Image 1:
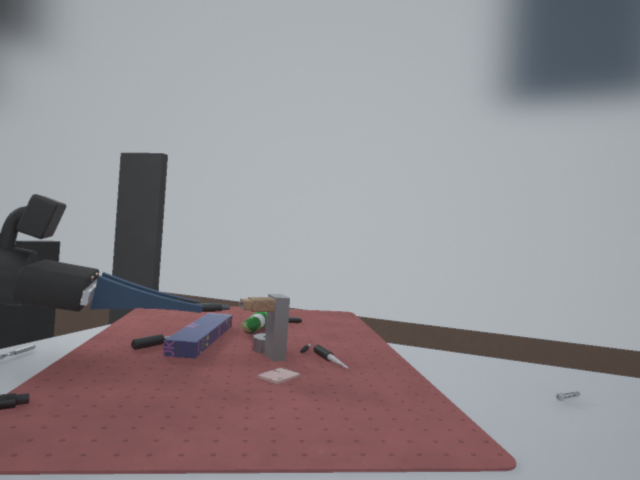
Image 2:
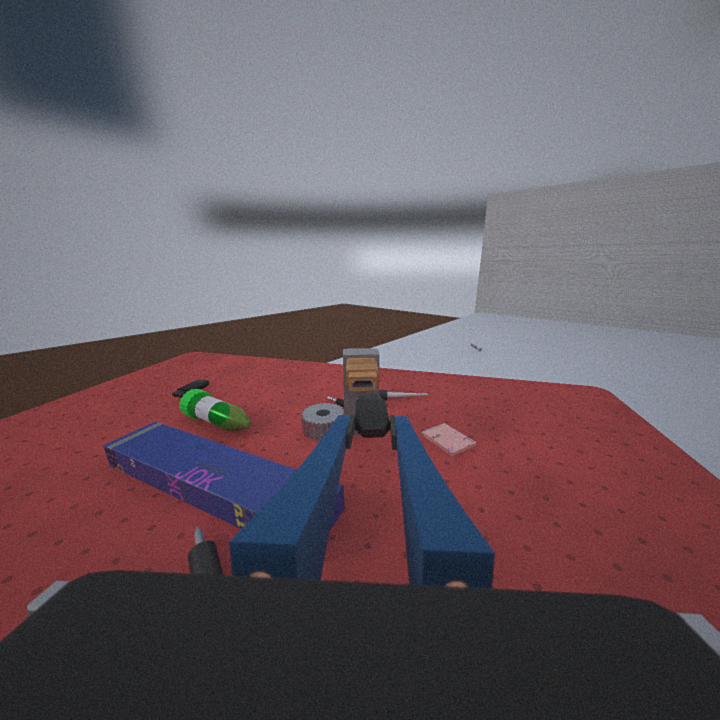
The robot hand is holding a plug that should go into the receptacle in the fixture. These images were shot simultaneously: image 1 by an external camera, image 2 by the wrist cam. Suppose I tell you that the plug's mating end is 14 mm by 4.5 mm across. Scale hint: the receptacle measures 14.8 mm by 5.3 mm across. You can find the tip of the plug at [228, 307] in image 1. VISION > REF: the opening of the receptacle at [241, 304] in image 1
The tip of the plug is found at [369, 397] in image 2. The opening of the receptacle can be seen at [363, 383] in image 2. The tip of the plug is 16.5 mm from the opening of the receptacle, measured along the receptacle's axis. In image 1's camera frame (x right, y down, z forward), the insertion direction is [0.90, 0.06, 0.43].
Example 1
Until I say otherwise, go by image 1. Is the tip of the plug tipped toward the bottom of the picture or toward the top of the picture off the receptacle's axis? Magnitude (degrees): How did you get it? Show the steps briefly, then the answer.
Tip at [228, 307]
20 mm back along its center line: [210, 307]
If it were straight, that would be at [210, 307]
The difference has a component of 0.1 px toward the bottom of the picture
At about 0.9 px/mm, that's 0.1 / 0.9 = 0.1 mm
Its rear end leans asin(0.1 / 20) = 0° that way
=> 0°

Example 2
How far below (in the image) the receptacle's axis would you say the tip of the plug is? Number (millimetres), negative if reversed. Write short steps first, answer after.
Tip at [228, 307], receptacle at [241, 304]
Gap along the axis ≈ 16.5 mm
Pushed straight in, it lands at [242, 306]
Its miss has a component of 2.6 px toward the bottom of the picture
Scale that way ≈ 0.87 px/mm
Offset = 2.6 / 0.87 = 3.0 mm
=> +3.0

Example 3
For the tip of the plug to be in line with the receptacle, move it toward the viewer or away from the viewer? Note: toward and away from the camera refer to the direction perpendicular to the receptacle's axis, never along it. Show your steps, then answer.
Image 1: tip at [228, 307], receptacle at [241, 304]
Image 2: tip at [369, 397], receptacle at [363, 383]
Let g be the gap along the axis, d the offset away from image 1's camera, and s the offset downward in image 1
s ≈ 3.0 mm
In image 1 it looks 15.0 mm out along the axis: 0.96 g + 0.27 d = 15.0
In image 2 it looks 3.6 mm across the axis (right is positive): -1.0 d + 0.09 s = 3.6
Solving: g = 16.6 mm, d = -3.3 mm
=> away

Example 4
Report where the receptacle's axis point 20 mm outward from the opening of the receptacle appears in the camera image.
[224, 304]

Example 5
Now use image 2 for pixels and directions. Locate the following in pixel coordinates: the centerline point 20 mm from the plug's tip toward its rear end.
[371, 412]

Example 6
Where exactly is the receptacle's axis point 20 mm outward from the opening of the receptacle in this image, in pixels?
[364, 396]

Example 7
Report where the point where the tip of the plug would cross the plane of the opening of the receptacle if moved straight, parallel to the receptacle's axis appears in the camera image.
[368, 386]
